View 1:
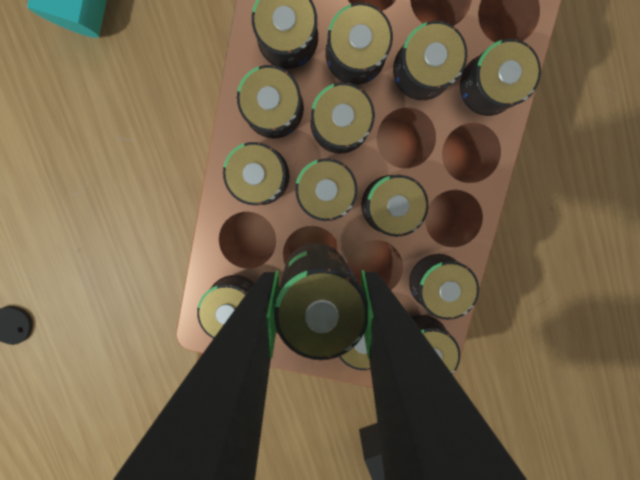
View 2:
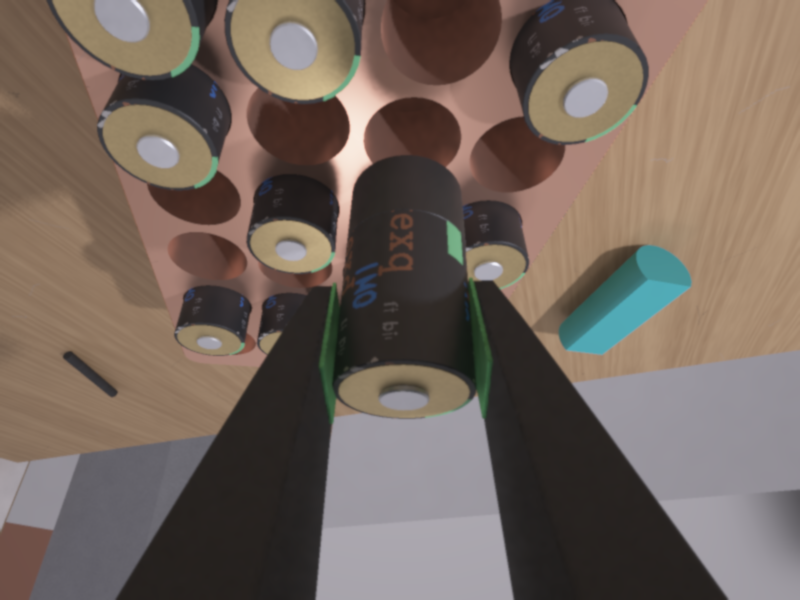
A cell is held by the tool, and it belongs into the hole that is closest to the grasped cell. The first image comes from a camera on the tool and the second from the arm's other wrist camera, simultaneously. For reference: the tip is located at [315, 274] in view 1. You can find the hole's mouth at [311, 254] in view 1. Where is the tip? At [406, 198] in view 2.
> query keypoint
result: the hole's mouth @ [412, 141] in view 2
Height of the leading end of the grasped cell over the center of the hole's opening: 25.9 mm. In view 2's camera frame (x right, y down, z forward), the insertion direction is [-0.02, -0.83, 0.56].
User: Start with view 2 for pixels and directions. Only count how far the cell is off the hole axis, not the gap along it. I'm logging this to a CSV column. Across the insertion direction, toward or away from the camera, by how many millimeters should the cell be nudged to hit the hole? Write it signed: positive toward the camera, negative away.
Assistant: -4.0

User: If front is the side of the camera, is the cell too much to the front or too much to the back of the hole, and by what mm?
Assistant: Too much to the front, 4.0 mm.

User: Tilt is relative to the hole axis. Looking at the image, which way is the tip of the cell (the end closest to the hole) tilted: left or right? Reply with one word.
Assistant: right

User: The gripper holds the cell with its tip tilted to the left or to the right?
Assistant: The tip is tilted to the right.

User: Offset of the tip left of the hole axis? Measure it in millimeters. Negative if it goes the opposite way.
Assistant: 2.1

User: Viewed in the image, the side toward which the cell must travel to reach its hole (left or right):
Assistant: Right
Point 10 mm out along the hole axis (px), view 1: [311, 258]
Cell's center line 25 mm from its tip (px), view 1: [318, 291]
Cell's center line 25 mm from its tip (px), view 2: [405, 282]
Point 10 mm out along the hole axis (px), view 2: [413, 166]
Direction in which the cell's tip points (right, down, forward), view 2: [0.02, -0.83, 0.56]
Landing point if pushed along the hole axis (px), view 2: [404, 129]
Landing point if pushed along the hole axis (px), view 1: [316, 262]

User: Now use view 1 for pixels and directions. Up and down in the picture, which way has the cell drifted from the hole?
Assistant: Down

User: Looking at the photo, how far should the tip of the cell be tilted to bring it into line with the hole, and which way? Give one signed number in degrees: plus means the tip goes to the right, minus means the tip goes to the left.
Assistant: 2°

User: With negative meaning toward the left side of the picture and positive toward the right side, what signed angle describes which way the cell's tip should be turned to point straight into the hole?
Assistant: +2°
